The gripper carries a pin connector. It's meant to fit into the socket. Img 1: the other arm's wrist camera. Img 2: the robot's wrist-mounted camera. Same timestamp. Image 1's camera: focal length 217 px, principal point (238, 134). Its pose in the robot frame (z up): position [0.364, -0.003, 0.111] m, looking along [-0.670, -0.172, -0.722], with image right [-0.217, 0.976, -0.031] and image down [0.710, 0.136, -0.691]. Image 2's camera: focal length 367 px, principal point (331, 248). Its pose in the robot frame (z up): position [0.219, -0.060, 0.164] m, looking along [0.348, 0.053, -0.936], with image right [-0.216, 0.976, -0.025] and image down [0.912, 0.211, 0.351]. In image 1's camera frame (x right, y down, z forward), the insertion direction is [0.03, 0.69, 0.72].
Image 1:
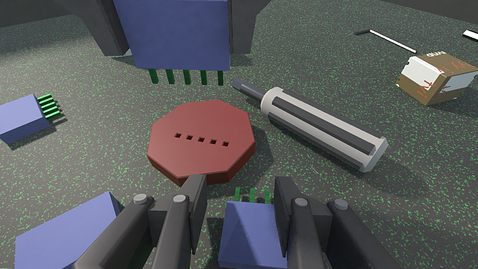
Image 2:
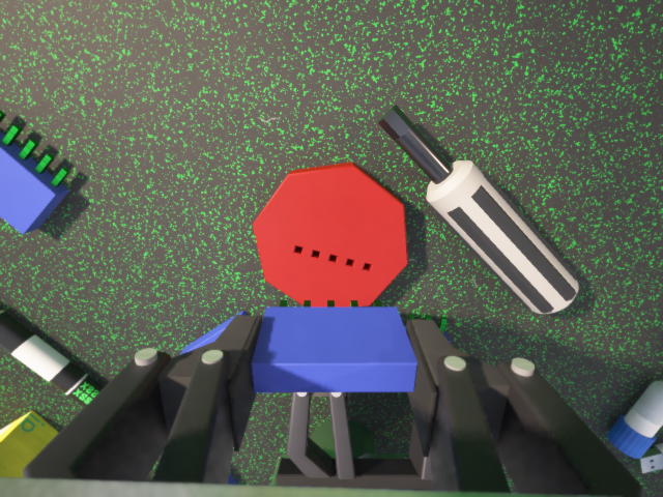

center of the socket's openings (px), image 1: (201, 139)
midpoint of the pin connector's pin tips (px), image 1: (188, 83)
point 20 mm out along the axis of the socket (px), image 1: (195, 115)
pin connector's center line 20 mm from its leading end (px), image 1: (181, 42)
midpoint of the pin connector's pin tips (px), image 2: (330, 303)
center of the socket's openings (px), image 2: (333, 259)
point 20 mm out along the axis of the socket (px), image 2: (332, 278)
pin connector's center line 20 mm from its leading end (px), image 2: (332, 337)
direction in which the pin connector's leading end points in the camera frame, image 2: [-0.03, -0.36, 0.93]
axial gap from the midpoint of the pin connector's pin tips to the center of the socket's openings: 40.8 mm
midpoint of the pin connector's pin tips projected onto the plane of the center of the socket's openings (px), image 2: (333, 258)
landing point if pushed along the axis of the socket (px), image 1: (201, 139)
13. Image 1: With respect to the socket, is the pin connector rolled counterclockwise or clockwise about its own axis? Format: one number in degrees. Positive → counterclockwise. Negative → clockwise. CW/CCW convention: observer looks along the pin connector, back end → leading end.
14
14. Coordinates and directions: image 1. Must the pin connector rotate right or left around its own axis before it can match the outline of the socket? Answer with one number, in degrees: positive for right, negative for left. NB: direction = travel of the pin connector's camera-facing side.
-14
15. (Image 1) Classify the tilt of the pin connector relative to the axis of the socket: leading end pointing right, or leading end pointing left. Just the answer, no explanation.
left
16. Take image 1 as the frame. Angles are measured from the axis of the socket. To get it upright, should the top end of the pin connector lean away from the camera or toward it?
away
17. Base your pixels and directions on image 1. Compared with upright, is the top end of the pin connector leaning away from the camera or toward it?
toward
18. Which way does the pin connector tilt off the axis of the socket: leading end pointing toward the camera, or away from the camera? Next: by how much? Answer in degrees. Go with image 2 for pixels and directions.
toward, 1°
